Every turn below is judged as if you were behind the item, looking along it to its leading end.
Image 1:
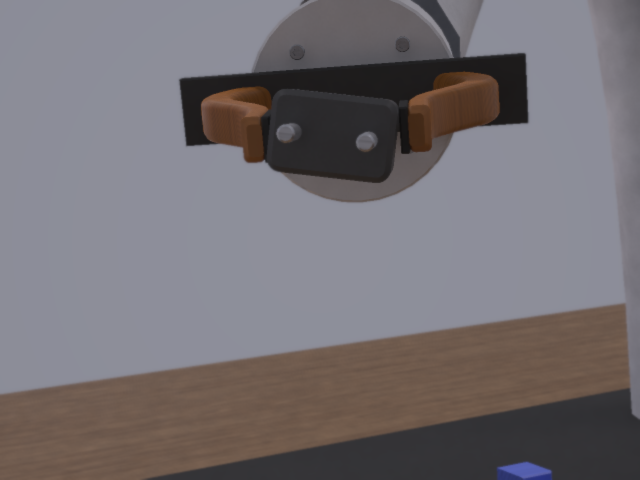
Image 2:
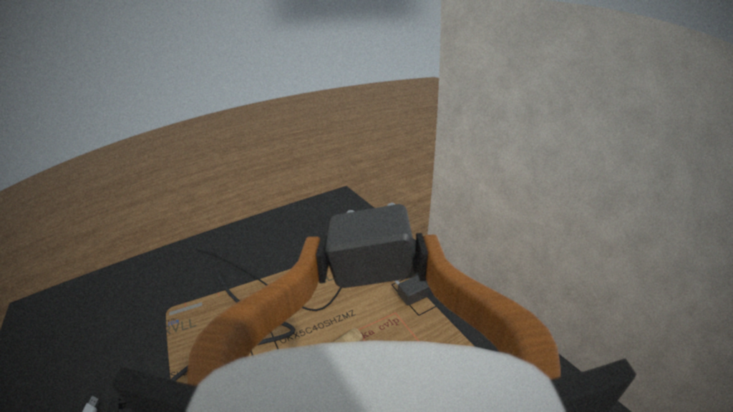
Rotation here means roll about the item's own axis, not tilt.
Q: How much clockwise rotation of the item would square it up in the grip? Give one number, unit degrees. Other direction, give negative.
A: +10.1

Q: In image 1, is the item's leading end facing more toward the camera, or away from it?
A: Toward
